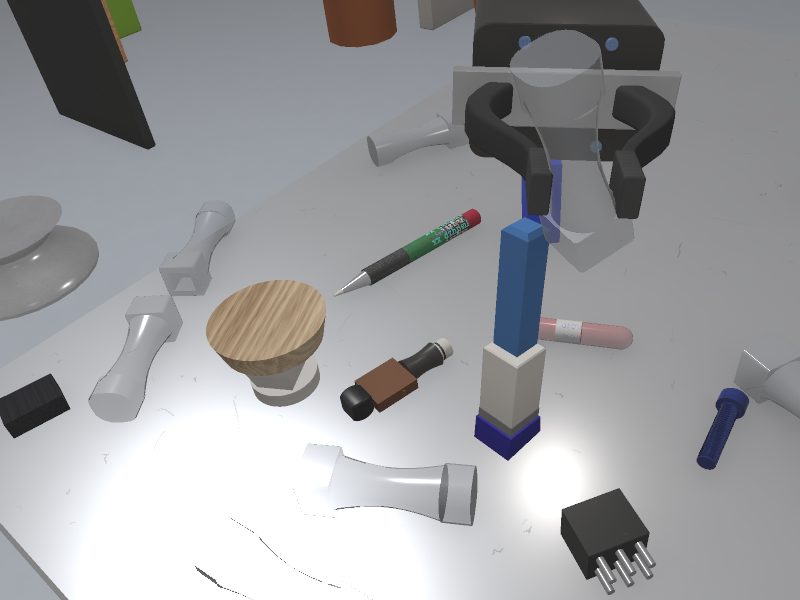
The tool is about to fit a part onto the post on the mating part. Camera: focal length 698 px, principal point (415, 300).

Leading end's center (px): (588, 238)
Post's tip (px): (526, 225)
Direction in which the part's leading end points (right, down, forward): [0.31, 0.59, 0.75]
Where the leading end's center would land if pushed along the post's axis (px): (586, 252)
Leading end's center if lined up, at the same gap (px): (527, 211)
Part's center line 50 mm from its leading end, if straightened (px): (611, 93)

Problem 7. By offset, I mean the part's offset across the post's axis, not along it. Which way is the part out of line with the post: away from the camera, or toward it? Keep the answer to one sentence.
It is out of line toward the camera.

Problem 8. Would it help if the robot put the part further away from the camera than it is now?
Yes

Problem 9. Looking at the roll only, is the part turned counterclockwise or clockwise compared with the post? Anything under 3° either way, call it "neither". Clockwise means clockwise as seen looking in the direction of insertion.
Clockwise

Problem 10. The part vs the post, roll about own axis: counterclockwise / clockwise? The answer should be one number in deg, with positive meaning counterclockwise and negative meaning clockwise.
-18

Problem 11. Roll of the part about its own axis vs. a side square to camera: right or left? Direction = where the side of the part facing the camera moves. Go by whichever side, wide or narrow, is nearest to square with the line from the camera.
Right

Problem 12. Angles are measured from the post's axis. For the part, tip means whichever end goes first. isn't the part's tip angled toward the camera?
no

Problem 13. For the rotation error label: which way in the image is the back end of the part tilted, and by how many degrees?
Left, 14°

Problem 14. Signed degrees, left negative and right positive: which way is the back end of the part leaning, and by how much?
-14°

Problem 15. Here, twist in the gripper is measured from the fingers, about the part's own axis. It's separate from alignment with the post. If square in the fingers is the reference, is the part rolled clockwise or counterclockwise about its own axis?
Counterclockwise
